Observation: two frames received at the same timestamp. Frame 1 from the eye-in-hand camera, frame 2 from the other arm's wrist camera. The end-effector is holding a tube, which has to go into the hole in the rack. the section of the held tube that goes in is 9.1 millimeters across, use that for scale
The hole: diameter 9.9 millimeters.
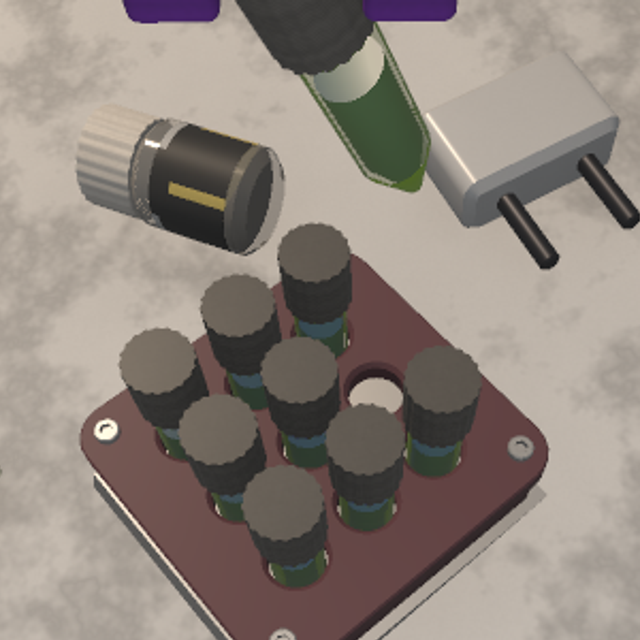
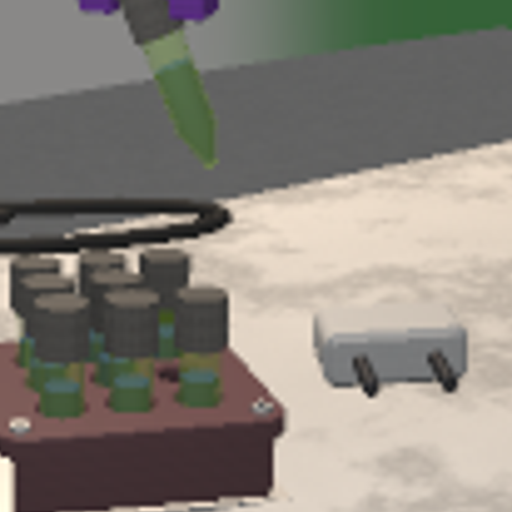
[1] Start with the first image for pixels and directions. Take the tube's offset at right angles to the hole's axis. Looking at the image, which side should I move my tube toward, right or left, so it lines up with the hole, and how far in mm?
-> Left, 4.6 mm
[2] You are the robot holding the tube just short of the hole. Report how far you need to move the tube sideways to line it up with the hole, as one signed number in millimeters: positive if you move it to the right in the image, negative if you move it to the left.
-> -4.6 mm
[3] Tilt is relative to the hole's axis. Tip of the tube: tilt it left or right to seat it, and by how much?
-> Left by 19°
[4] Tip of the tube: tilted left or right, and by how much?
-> Right by 19°
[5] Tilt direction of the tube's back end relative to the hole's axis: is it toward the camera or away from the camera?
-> Toward
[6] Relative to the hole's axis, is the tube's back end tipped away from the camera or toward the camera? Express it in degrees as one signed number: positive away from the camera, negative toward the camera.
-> -11
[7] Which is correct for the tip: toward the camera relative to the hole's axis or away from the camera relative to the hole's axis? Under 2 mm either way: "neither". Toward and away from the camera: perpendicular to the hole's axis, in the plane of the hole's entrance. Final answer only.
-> Away
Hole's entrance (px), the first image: (376, 390)
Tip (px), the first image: (413, 184)
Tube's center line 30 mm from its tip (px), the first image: (322, 21)
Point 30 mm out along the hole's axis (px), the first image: (376, 286)
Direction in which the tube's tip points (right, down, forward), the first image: [0.34, 0.18, 0.92]
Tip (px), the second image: (210, 164)
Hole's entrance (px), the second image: (180, 373)
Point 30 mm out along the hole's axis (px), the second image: (183, 243)
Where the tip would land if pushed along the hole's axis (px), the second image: (204, 373)
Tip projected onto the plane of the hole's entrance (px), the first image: (403, 376)
